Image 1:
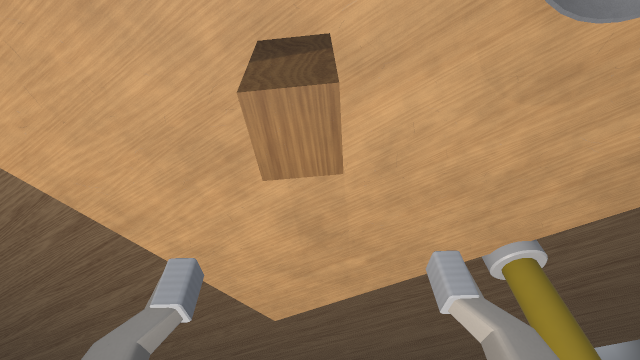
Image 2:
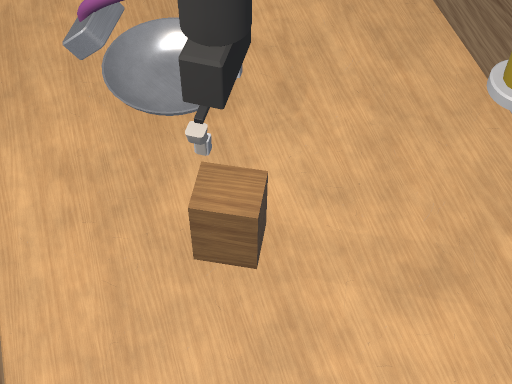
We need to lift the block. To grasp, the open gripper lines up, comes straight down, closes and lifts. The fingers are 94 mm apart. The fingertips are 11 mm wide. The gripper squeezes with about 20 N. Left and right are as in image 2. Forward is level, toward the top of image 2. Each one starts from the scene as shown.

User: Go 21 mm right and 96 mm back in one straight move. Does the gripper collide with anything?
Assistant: No.

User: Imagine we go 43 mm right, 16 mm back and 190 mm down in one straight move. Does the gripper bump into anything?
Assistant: Yes

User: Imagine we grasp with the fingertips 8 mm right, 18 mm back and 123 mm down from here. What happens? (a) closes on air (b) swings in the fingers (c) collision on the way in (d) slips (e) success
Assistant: e

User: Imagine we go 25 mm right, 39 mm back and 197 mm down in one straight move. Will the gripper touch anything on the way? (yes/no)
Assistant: yes

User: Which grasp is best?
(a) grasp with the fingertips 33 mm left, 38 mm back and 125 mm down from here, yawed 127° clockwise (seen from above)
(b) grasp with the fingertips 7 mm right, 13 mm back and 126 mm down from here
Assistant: (b)

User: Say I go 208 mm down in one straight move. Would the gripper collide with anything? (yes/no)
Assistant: yes

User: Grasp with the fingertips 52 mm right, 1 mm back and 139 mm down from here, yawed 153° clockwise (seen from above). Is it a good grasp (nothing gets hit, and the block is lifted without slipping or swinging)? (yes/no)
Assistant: no

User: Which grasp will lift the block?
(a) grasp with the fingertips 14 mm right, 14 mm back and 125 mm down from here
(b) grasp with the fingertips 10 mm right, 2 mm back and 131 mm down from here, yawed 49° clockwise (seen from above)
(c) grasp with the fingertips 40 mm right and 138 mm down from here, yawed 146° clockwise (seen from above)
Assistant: (a)

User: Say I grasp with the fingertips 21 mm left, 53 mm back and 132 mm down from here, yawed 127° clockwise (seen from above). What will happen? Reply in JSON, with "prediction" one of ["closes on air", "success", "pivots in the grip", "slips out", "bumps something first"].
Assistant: {"prediction": "slips out"}

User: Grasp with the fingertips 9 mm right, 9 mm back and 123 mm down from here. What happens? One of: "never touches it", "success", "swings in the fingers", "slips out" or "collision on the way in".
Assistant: success

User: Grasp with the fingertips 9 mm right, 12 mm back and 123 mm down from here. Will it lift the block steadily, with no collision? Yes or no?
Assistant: Yes

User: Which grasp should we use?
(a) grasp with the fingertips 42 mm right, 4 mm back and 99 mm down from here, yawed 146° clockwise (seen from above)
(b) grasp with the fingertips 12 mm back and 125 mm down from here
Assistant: (b)
